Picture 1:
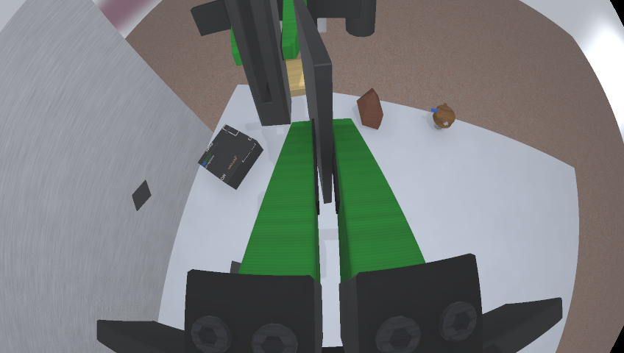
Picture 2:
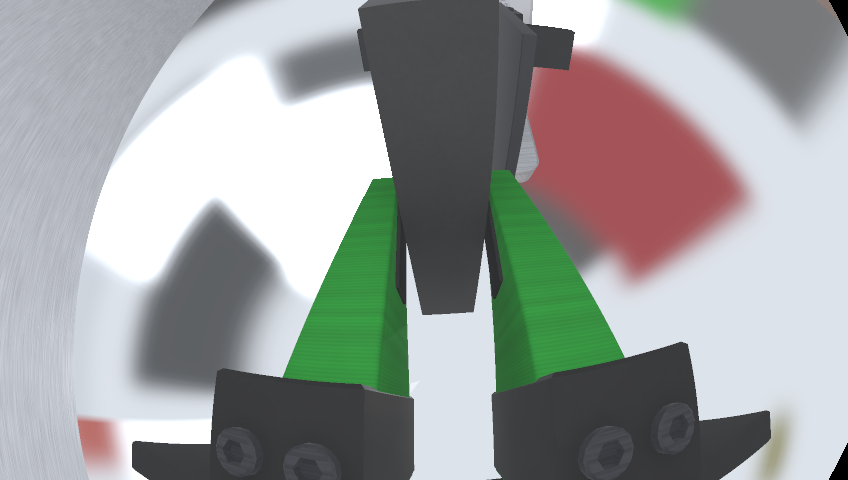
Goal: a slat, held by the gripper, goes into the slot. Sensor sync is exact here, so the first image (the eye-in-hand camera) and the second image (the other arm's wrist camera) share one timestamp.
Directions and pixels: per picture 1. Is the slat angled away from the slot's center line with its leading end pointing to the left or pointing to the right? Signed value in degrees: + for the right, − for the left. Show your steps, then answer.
Leading end at (305, 63)
30 mm back along its center line: (317, 115)
If it were straight, that would be at (307, 116)
The difference has a component of 9.5 px to the right
At about 3.36 px/mm, that's 9.5 / 3.36 = 2.8 mm
Its rear end leans asin(2.8 / 30) = 5° that way, so its leading end points to the left
Final answer: -5
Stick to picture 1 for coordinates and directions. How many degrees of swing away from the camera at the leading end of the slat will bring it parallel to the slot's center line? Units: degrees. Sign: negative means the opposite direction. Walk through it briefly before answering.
Leading end at (305, 63)
30 mm back along its center line: (317, 115)
If it were straight, that would be at (307, 116)
The difference has a component of 1.7 px nearer to the camera
At about 2.46 px/mm, that's 1.7 / 2.46 = 0.7 mm
Its rear end leans asin(0.7 / 30) = 1° that way, so its leading end points further from the camera
Final answer: -1
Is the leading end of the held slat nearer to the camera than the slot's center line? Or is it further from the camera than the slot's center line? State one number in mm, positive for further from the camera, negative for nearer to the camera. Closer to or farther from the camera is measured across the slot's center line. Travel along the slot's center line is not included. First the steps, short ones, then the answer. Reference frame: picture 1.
Leading end at (305, 63), slot at (254, 49)
Gap along the axis ≈ 0.4 mm
Pushed straight in, it lands at (305, 63)
Its miss has a component of 8.5 px further from the camera
Scale that way ≈ 2.2 px/mm
Offset = 8.5 / 2.2 = 3.9 mm
Final answer: 3.9
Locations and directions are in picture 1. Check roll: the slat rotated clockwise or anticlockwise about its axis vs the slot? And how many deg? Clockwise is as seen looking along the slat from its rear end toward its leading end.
2° anticlockwise
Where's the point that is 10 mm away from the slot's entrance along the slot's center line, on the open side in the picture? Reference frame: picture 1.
(249, 62)
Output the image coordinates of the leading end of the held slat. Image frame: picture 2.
(514, 150)
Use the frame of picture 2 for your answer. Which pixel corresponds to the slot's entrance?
(437, 184)
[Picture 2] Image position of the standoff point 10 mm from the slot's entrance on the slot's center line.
(435, 159)
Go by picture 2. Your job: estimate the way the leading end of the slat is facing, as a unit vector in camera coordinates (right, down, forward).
[-0.10, 0.80, -0.60]
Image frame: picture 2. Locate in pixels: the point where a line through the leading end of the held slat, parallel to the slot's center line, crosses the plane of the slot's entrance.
(514, 151)
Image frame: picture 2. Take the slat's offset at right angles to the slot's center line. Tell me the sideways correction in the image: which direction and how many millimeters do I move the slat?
Left, 19.9 mm
